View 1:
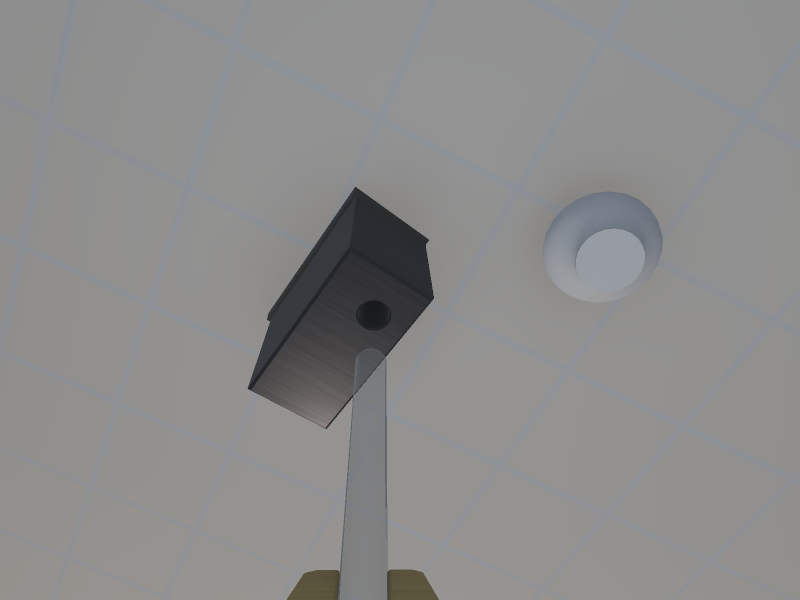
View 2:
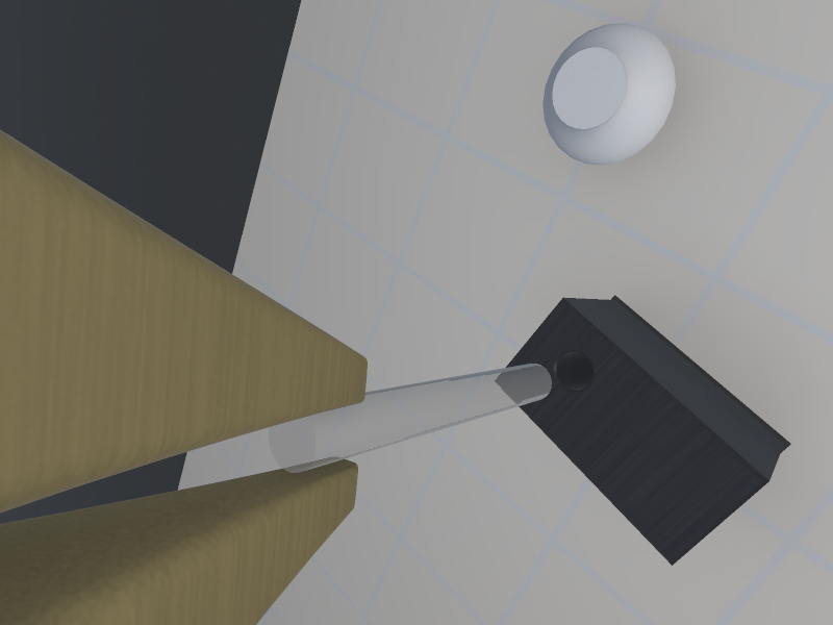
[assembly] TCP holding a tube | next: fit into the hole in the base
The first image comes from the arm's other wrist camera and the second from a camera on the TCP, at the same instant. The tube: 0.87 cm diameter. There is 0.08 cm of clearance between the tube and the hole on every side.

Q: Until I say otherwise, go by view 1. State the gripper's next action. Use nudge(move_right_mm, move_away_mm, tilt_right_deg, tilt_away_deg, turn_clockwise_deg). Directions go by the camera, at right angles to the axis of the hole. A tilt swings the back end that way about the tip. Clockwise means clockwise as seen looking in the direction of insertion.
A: nudge(0.3, -0.1, 0, 0, 0)
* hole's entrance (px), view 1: [373, 315]
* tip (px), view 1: [371, 360]
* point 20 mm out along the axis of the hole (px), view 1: [372, 349]
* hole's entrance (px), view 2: [573, 371]
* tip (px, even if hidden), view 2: [535, 381]
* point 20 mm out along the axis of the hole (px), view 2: [544, 377]
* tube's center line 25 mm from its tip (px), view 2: [485, 393]
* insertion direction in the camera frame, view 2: [0.57, 0.00, 0.82]
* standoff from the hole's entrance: 25.5 mm
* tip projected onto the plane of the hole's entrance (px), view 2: [574, 372]
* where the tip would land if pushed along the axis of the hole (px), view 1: [372, 315]
